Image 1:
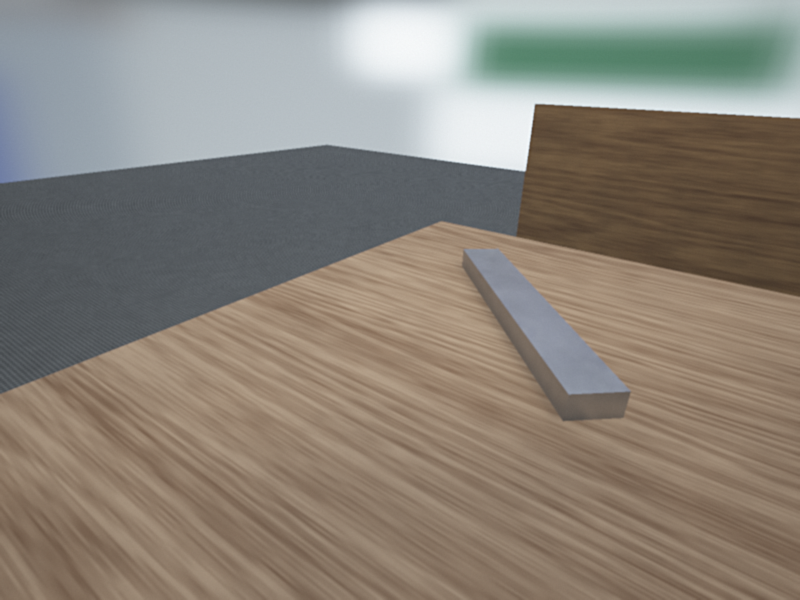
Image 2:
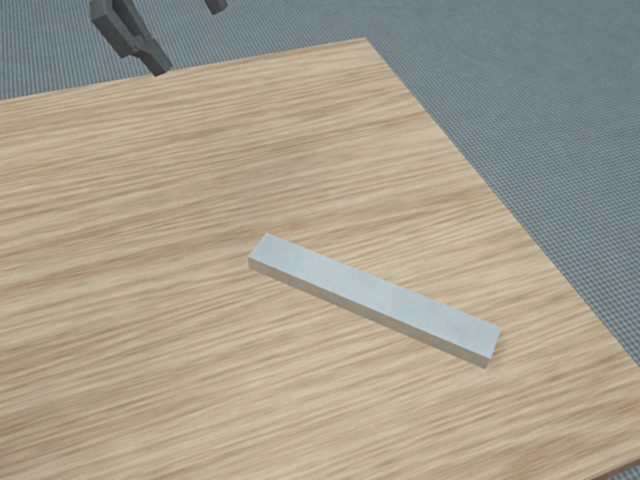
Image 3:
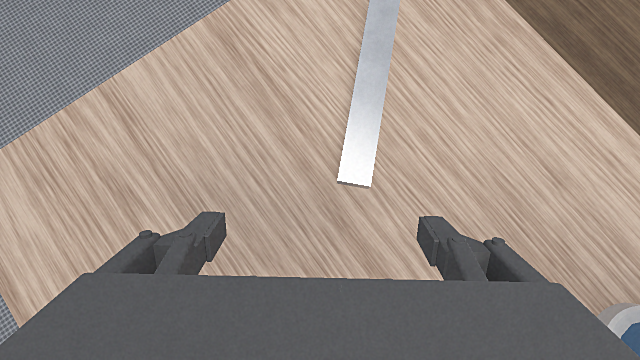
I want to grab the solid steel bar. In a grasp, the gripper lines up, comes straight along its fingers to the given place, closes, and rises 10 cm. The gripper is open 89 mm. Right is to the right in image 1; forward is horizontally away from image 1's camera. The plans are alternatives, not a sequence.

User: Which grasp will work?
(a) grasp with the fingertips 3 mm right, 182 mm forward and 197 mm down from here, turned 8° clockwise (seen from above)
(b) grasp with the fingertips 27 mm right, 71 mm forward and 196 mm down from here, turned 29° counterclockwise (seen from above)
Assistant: (a)
